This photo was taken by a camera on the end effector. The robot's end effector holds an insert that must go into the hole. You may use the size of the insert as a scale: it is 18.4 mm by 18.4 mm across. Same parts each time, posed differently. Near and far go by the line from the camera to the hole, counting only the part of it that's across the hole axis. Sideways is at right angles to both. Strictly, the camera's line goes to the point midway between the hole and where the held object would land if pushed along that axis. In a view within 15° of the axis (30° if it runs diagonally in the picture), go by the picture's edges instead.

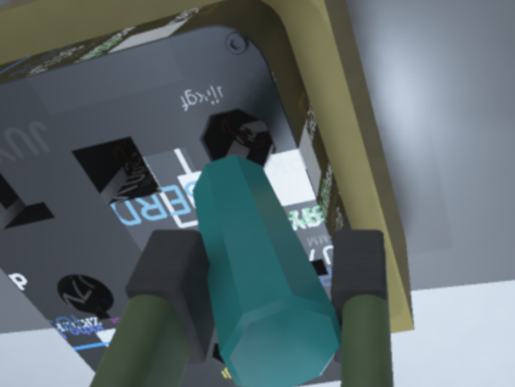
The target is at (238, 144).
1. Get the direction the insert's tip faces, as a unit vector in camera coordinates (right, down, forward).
[-0.35, -0.47, 0.81]

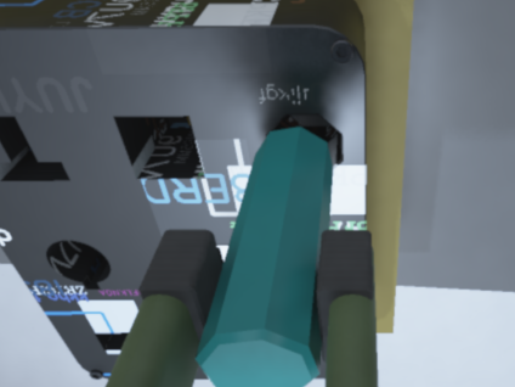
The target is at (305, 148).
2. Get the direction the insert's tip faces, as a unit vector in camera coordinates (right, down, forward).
[0.00, -0.66, 0.75]

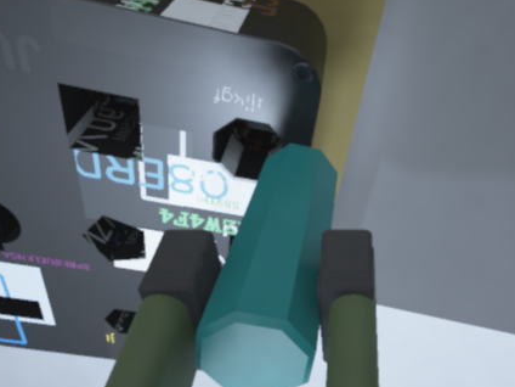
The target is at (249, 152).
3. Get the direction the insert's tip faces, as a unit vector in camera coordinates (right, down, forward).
[0.02, -0.56, 0.83]
